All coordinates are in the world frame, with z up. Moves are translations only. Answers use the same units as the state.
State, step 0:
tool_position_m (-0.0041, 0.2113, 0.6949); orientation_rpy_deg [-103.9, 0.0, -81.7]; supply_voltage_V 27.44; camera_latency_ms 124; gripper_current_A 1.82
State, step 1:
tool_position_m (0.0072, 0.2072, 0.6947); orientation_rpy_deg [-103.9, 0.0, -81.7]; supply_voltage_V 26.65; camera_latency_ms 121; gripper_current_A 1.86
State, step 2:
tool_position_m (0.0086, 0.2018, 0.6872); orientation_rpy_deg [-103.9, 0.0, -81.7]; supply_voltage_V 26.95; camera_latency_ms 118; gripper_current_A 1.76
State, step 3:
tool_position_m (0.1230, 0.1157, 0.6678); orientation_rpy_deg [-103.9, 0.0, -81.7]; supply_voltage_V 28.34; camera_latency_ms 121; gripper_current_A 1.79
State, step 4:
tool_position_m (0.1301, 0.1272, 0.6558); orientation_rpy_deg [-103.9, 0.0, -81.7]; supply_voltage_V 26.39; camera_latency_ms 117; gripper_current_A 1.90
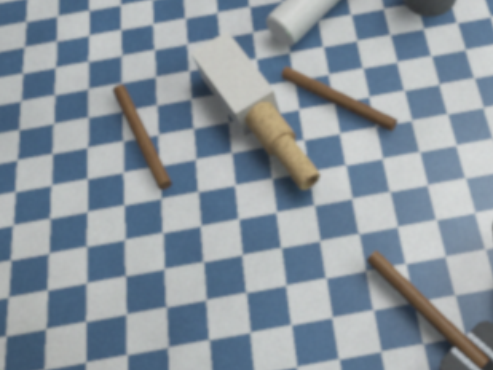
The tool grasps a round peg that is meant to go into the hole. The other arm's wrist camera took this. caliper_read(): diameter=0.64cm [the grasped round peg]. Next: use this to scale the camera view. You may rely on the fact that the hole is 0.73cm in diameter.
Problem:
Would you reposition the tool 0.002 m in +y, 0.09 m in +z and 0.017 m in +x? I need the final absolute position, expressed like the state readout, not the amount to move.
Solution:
(0.1471, 0.1292, 0.7458)
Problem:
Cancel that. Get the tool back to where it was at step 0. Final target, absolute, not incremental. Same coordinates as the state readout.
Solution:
(-0.0041, 0.2113, 0.6949)
